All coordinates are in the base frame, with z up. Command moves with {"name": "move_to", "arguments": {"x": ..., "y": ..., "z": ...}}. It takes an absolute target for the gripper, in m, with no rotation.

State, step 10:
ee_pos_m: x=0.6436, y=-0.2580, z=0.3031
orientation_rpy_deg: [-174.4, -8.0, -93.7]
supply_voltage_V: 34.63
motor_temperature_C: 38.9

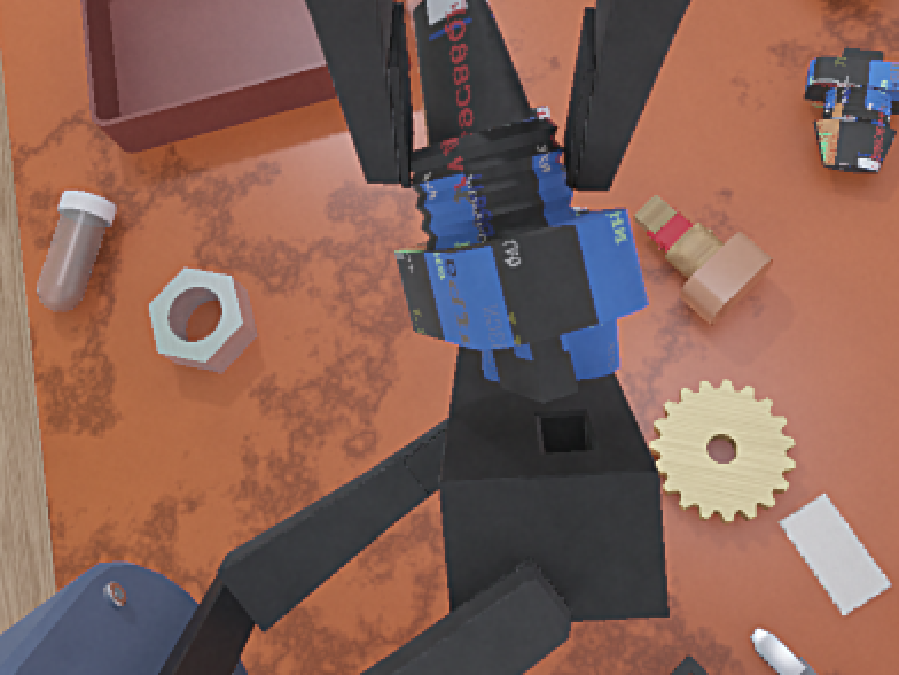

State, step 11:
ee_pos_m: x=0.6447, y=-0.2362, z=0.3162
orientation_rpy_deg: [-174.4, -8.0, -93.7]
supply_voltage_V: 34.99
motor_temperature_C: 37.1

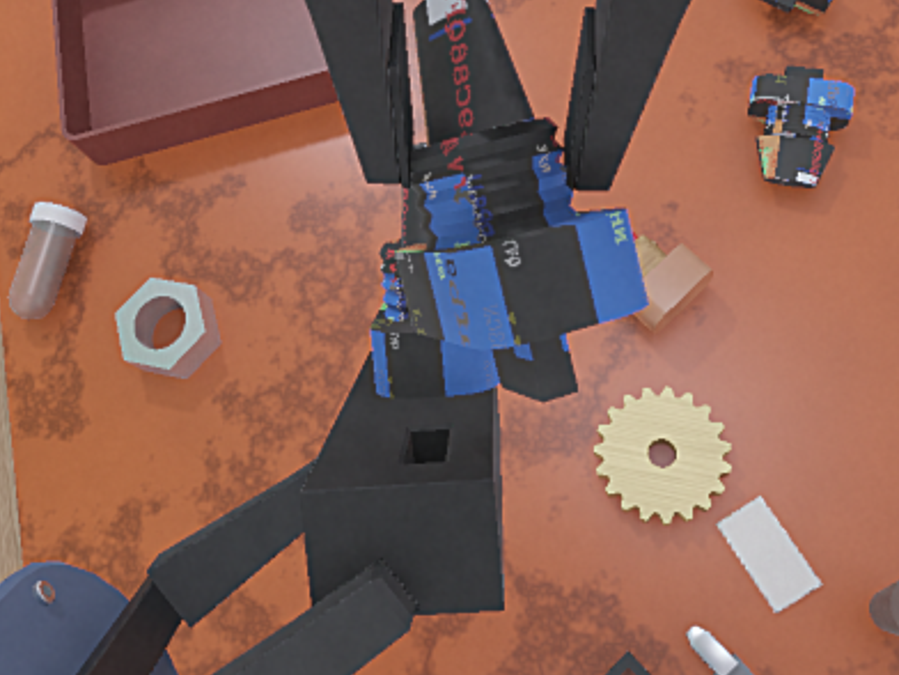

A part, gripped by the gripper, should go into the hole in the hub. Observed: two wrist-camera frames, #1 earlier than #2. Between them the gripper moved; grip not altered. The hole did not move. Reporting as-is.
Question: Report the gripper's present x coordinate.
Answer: 0.6447

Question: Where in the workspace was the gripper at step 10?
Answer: x=0.6436, y=-0.2580, z=0.3031
